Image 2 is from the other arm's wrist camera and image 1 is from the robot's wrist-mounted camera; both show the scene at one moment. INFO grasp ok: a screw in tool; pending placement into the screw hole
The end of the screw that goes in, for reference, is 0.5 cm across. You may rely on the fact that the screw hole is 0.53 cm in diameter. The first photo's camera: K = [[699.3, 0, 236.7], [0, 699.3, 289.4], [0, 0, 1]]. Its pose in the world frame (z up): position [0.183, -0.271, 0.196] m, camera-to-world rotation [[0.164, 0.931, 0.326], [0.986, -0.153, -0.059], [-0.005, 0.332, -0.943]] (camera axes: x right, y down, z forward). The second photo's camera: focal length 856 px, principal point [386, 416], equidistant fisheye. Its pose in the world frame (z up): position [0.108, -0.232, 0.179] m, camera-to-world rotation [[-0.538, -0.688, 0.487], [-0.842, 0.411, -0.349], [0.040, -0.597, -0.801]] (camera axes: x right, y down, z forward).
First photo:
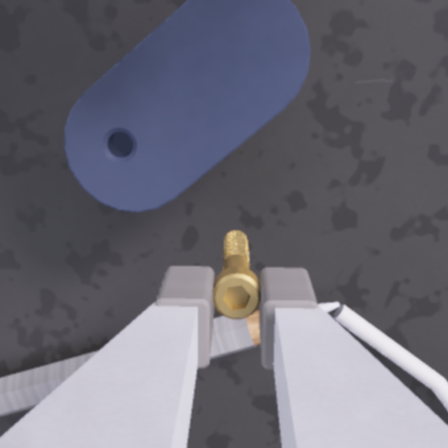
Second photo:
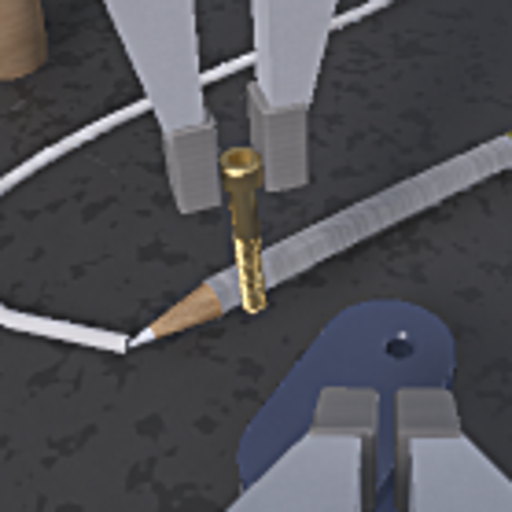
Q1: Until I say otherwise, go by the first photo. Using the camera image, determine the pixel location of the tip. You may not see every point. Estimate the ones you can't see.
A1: [235, 241]
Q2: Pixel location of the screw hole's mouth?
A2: [119, 145]
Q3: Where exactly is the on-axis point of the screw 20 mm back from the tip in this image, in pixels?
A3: [236, 268]
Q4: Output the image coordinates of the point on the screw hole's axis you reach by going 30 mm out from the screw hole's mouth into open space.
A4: [89, 170]
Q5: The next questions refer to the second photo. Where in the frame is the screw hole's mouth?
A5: [399, 345]
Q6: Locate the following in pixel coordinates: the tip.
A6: [254, 303]
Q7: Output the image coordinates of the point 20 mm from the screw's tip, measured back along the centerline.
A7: [246, 230]
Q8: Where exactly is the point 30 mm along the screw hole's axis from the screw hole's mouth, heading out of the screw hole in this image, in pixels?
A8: [408, 230]
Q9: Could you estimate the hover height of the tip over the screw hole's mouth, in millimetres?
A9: 2.1
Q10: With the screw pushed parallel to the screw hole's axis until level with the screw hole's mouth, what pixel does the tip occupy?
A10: [255, 310]
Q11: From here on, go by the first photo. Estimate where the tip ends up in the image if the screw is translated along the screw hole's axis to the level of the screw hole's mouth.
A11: [235, 238]
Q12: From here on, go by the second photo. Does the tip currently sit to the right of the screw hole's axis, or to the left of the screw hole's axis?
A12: Left
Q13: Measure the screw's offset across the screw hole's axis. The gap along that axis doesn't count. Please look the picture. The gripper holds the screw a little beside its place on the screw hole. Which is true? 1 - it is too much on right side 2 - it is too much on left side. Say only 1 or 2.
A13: 2
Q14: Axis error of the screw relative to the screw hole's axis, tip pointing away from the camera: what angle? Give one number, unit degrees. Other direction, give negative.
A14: 1
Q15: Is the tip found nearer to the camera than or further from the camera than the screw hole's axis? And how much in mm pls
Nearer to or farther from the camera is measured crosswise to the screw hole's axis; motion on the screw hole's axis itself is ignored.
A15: 10.5 mm further
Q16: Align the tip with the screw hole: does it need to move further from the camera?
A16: No
